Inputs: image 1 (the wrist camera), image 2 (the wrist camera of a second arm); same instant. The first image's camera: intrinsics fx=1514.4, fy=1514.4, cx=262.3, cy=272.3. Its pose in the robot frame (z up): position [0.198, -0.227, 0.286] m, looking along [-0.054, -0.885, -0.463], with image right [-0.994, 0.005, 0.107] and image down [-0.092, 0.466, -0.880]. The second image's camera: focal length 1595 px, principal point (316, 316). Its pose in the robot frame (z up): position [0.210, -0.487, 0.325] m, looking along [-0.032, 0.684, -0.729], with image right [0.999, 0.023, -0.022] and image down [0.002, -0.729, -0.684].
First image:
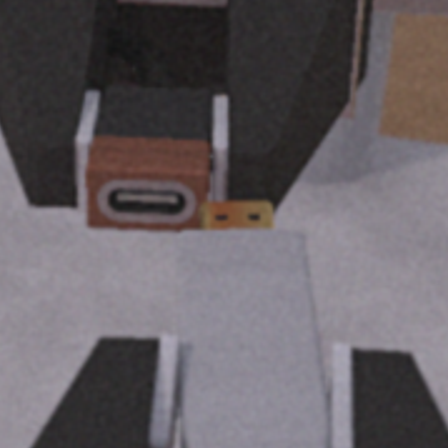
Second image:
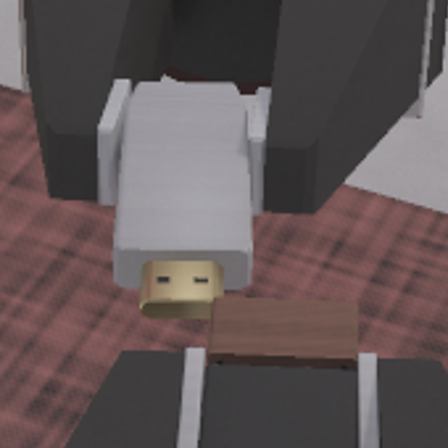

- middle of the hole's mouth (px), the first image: (146, 201)
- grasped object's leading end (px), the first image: (235, 208)
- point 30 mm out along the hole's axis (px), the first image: (126, 348)
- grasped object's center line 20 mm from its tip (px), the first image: (246, 324)
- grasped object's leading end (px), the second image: (181, 310)
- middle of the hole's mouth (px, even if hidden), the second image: (284, 326)
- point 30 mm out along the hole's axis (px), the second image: (295, 136)
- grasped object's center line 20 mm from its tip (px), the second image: (184, 201)
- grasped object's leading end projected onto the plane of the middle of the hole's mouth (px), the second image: (180, 319)
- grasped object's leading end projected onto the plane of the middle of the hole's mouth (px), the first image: (236, 203)
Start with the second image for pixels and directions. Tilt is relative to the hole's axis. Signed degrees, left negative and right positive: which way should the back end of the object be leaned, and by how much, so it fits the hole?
+3.7°
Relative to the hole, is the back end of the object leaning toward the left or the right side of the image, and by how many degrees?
Toward the left side, 3.7 degrees
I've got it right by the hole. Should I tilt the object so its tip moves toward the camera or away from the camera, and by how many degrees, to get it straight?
Tip away from the camera, 8.1°
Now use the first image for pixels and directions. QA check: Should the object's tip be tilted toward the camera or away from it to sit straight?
The tip should be tilted 7.7° away from the camera.
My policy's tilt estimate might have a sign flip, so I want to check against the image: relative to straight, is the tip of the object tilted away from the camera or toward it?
The tip is tilted toward the camera.
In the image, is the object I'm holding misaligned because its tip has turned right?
No
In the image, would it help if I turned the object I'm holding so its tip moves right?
Yes
